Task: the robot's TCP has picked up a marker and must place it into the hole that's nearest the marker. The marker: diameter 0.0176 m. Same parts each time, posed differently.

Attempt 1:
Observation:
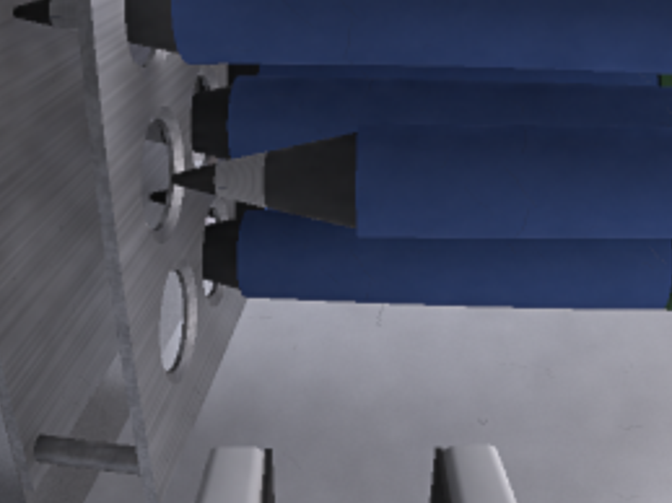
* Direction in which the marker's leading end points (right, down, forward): [-1.00, -0.01, 0.08]

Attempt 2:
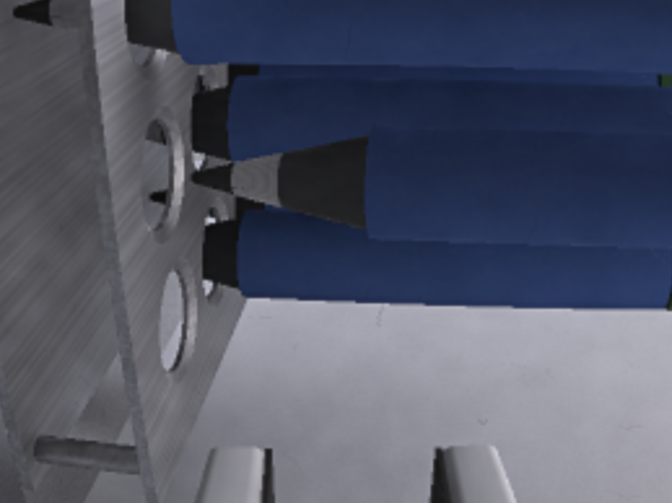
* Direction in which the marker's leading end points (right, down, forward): [-0.98, -0.03, 0.18]

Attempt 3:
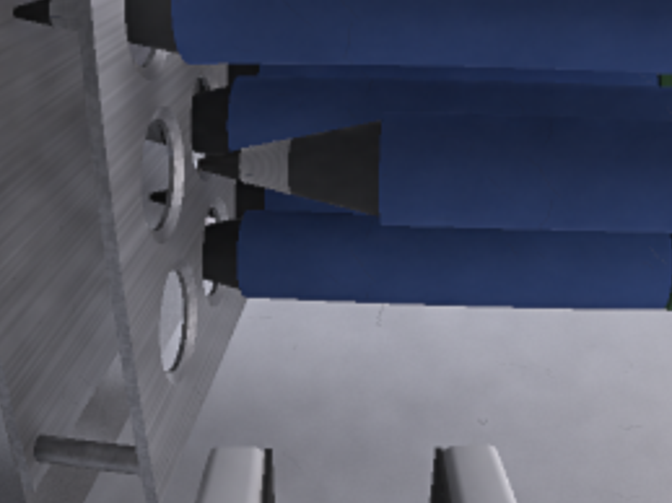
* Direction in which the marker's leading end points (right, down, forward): [-0.99, -0.03, 0.13]

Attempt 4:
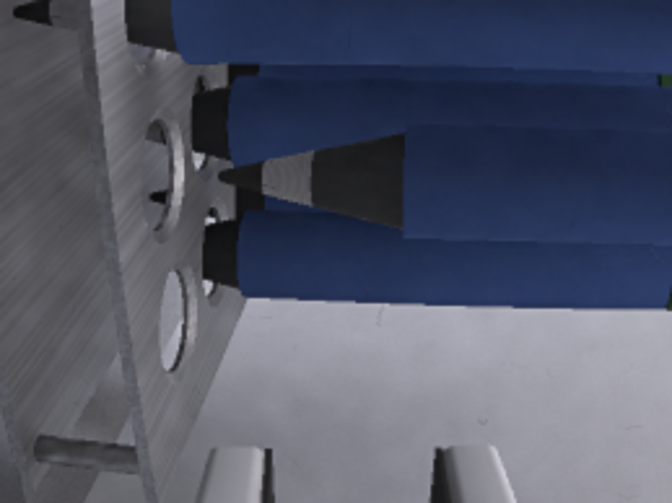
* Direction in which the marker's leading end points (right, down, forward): [-0.99, -0.03, 0.13]

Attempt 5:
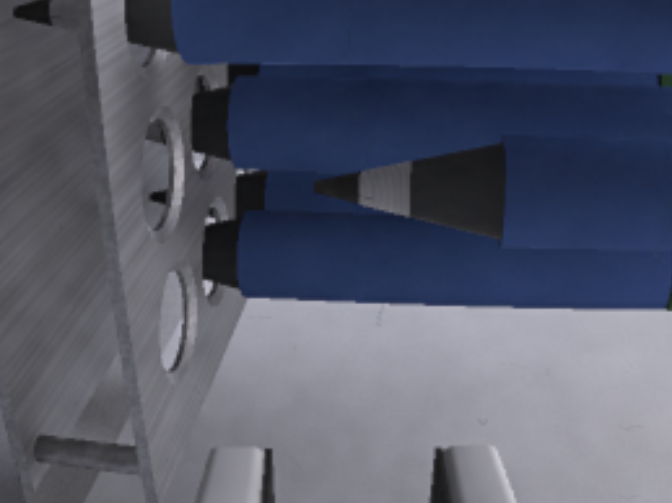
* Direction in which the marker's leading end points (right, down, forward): [-0.99, -0.02, 0.13]

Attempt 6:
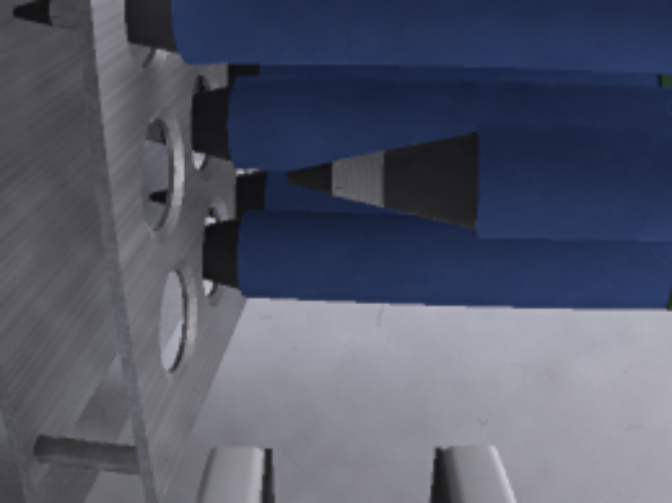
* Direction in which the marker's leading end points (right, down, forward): [-0.99, -0.02, 0.13]

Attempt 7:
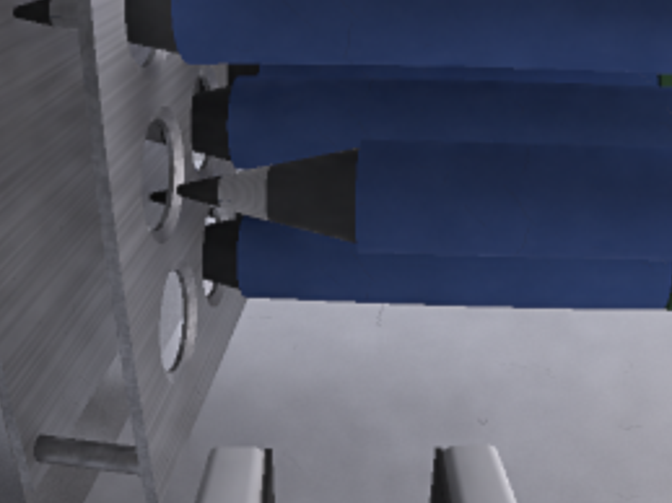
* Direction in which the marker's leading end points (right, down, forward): [-0.99, -0.03, 0.13]

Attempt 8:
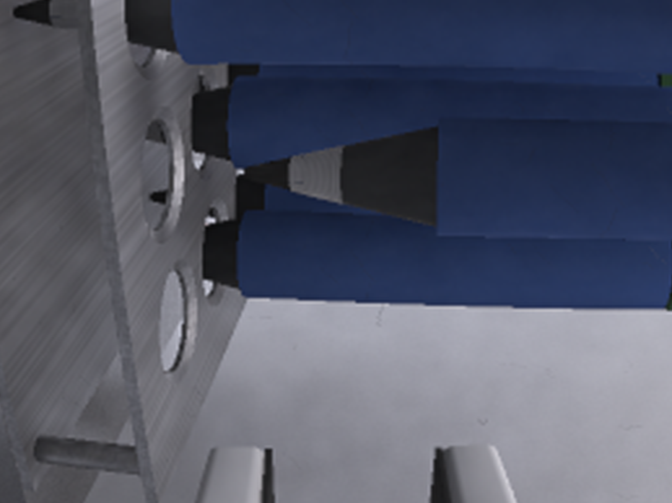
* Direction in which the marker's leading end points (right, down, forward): [-0.99, -0.02, 0.15]
